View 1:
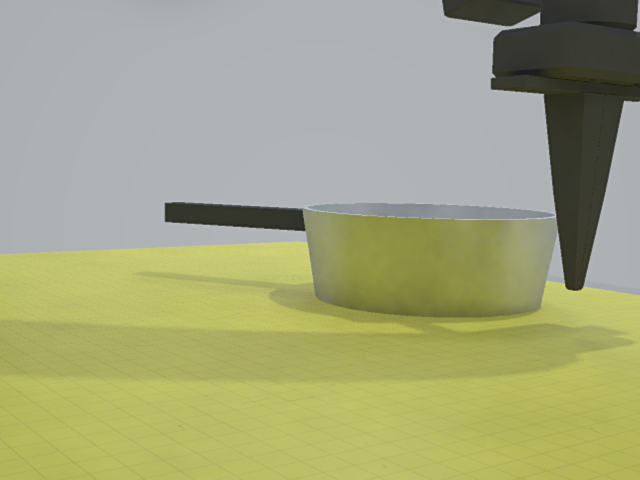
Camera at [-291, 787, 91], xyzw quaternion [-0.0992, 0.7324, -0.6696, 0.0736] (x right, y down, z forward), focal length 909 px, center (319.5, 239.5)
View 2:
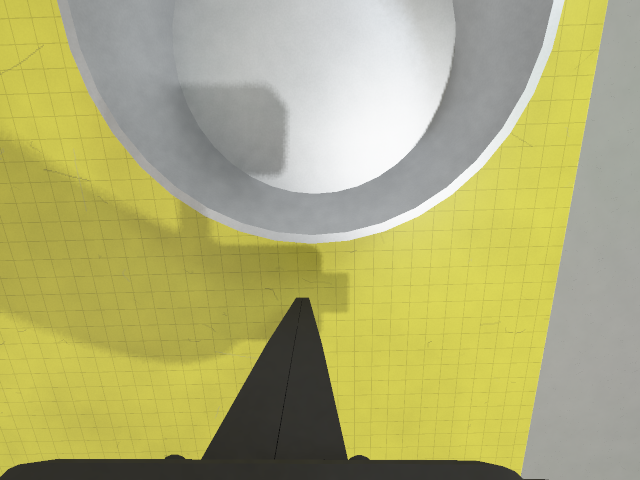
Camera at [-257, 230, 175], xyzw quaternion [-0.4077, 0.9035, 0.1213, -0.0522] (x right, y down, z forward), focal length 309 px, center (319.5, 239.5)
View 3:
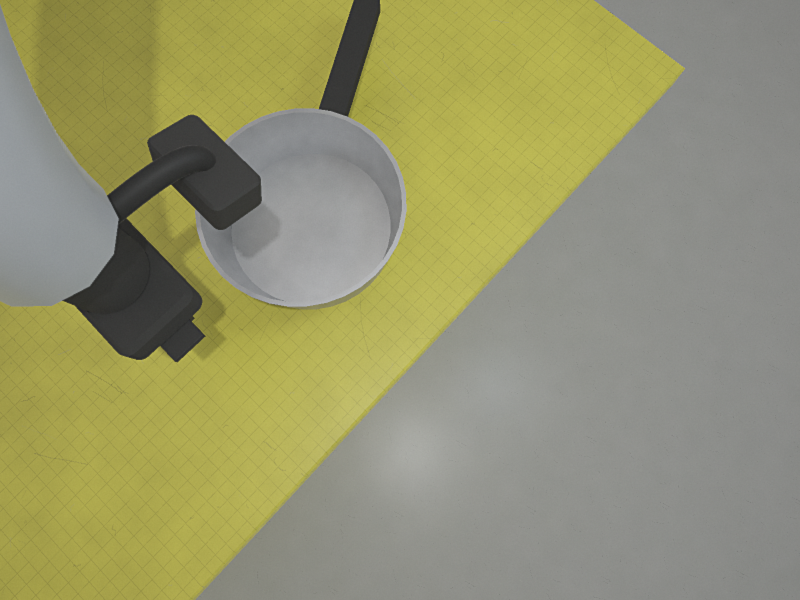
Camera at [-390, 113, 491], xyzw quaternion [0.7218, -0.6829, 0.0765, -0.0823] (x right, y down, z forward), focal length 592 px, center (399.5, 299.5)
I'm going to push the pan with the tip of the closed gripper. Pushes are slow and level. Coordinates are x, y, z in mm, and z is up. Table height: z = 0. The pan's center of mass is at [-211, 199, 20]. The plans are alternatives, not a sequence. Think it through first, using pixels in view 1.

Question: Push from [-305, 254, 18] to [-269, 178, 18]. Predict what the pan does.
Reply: Center of mass: [417, 266]
Path: [567, 289] to [508, 270]
Looking along the push, its line passes 61 mm right of the center of mass.
Pushing on the right turns it counterclockwise.
Answer: It slides, and turns counterclockwise by about 30° (seen from above).

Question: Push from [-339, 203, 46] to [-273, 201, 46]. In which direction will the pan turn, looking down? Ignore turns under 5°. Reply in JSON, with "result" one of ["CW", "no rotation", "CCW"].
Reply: Center of mass: [417, 266]
Path: [626, 236] to [516, 231]
Looking along the push, its line passes 1 mm left of the center of mass.
That leaves almost no lever to turn it.
Answer: {"result": "no rotation"}
